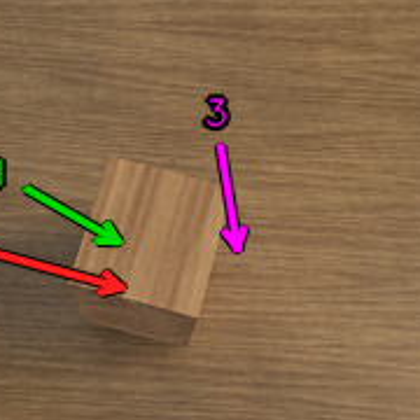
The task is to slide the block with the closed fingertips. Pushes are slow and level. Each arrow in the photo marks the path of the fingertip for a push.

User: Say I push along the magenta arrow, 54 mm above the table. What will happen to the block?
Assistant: It slides, and turns clockwise by about 40° (seen from above).
